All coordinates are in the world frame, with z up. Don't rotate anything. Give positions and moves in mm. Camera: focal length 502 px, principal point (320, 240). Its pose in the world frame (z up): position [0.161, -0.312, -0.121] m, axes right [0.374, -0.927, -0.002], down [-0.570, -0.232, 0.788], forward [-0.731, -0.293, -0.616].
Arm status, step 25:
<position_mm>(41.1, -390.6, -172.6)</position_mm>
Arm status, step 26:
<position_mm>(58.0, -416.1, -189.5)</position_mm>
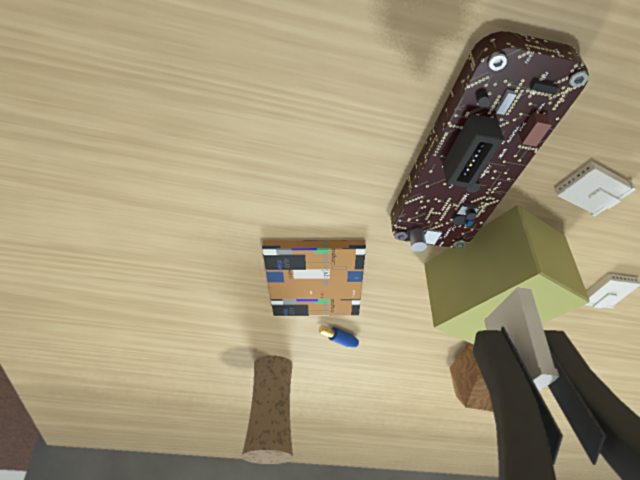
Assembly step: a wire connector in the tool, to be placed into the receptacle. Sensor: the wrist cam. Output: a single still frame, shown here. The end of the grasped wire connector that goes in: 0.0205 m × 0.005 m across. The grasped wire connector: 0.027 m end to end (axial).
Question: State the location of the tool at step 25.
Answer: (41.1, -390.6, -172.6)

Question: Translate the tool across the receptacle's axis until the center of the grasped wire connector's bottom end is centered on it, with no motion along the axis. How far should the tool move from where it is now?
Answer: (0.9, -1.5, 0.0)
